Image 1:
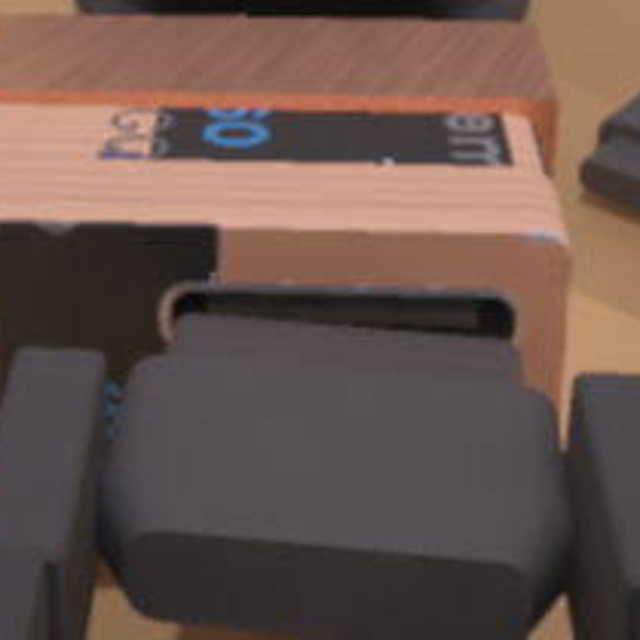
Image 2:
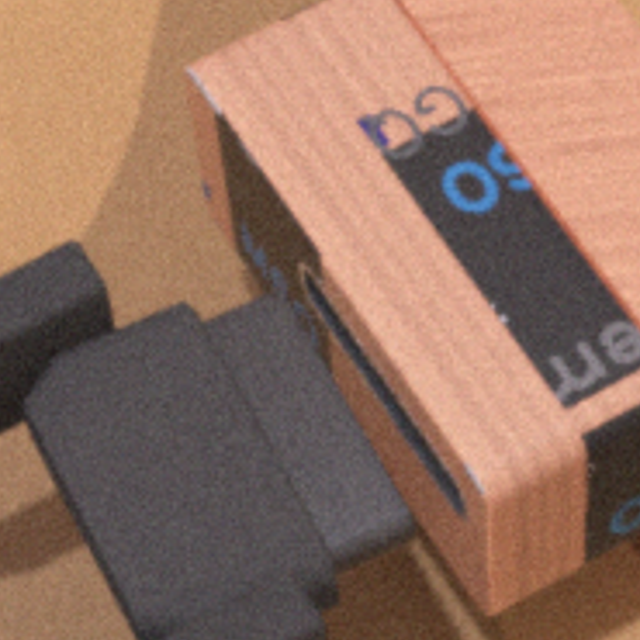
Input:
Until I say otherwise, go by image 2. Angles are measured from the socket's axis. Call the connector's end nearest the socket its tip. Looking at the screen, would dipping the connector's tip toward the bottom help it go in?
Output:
No
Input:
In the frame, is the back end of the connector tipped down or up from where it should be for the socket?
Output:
up
